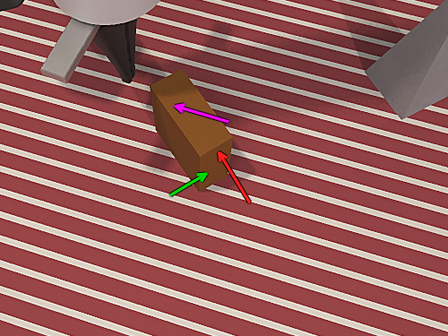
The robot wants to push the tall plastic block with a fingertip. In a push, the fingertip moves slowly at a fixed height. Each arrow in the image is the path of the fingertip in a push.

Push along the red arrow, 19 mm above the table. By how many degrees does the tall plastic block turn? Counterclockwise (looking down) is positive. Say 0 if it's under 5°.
14

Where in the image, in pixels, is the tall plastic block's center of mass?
(190, 133)

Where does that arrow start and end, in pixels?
From (249, 202) to (219, 152)
